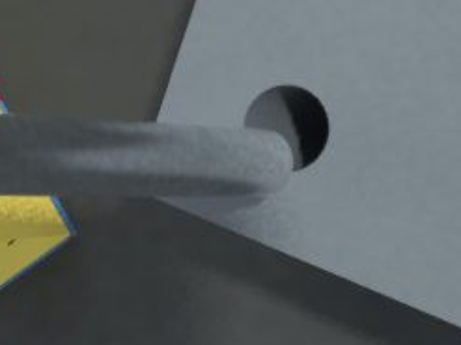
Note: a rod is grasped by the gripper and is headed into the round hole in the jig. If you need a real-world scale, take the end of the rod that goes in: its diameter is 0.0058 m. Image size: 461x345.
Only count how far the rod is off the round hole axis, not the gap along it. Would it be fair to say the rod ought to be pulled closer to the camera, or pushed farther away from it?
pushed
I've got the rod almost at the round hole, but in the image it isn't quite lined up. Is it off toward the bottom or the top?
bottom
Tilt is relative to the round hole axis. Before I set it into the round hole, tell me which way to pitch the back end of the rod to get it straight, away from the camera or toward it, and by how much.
Toward the camera by 12°
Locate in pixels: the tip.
[262, 162]
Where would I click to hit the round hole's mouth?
[285, 128]
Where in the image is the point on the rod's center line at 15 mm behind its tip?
[148, 159]
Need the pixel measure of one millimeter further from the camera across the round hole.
10.9
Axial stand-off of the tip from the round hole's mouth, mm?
8 mm
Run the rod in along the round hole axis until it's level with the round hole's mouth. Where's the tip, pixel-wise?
[297, 162]
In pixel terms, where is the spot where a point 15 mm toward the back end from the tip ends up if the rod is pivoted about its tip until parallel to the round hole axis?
[182, 163]
